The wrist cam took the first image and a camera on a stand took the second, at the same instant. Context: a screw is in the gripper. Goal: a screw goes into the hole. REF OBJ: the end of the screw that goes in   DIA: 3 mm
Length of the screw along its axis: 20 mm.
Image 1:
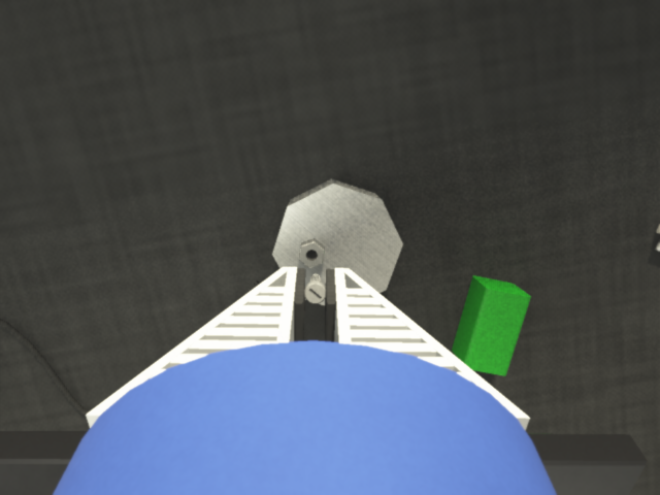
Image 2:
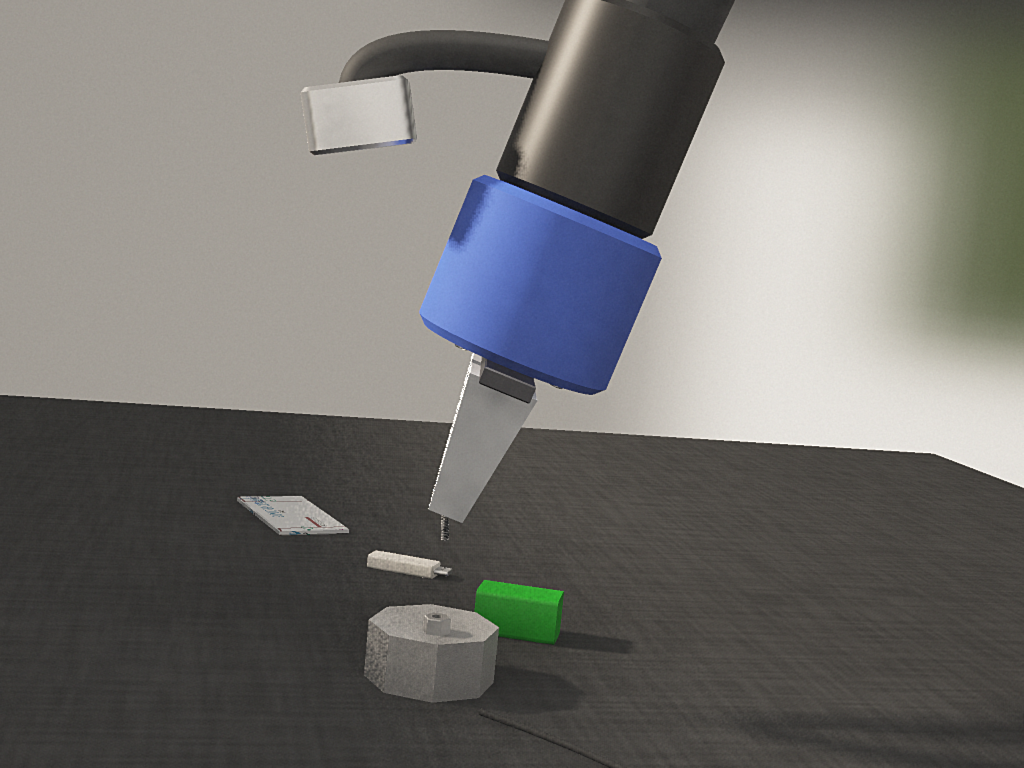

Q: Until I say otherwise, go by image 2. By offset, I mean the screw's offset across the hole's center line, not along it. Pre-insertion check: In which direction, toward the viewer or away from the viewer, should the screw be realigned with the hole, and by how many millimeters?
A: Toward the viewer, 1.6 mm
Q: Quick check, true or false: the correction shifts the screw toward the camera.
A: True
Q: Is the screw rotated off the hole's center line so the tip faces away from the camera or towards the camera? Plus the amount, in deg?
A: 0°
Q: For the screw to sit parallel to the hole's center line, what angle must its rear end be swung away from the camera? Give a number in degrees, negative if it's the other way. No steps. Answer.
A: 0
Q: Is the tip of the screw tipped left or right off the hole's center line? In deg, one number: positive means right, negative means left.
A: 5
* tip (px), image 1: (315, 278)
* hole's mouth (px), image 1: (311, 255)
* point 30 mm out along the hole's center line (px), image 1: (310, 279)
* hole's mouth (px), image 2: (437, 616)
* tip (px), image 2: (445, 539)
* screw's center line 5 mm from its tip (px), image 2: (445, 526)
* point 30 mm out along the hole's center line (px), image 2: (444, 537)
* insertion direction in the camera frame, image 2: [-0.10, 0.99, 0.13]
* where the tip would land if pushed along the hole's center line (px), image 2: (438, 615)
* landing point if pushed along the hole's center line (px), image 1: (316, 255)
